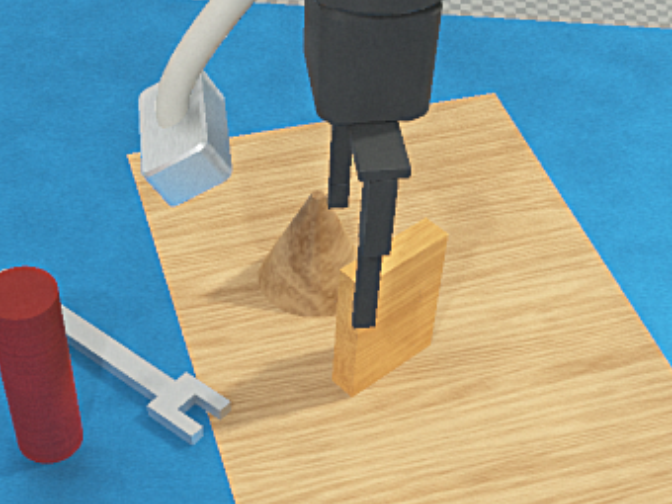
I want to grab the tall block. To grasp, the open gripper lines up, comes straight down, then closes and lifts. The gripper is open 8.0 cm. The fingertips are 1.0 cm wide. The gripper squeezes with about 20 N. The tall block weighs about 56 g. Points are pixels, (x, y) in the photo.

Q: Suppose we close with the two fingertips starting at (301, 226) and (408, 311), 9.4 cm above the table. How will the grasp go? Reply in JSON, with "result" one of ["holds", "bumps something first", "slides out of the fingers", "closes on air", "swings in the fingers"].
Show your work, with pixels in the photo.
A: Way in: clear.
Between the pads: nothing. They close 0.6 cm short of it.
Answer: {"result": "closes on air"}
